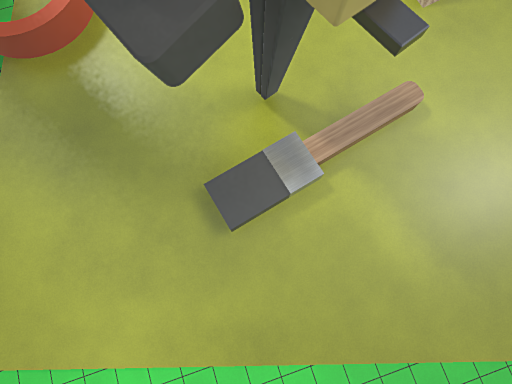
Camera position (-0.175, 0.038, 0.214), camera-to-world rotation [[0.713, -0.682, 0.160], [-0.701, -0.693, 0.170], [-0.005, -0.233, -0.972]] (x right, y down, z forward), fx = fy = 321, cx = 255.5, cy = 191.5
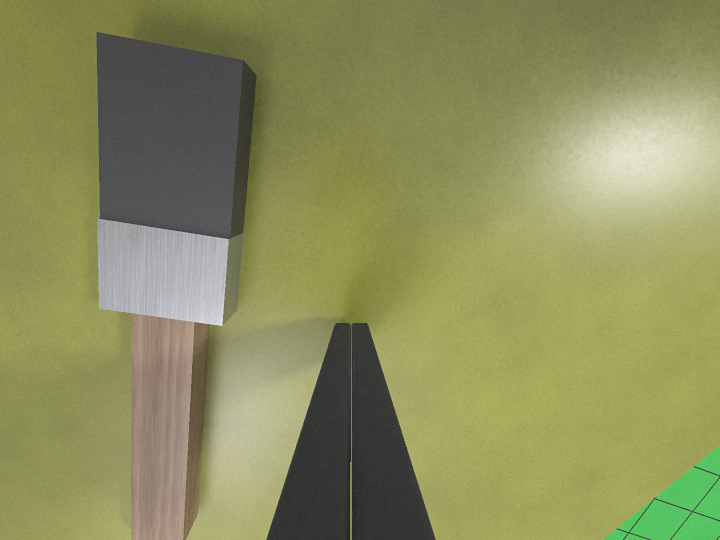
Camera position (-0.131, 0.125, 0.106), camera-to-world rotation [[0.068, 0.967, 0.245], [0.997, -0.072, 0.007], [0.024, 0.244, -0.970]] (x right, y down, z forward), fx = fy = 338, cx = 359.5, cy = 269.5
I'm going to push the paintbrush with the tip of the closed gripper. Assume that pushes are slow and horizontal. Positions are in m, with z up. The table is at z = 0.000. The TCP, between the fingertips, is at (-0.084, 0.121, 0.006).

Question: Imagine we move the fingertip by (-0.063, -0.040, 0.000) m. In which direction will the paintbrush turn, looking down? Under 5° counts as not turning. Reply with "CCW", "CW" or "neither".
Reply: CCW

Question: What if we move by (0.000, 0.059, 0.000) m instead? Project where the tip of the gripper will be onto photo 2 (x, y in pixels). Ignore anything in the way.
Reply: (534, 324)
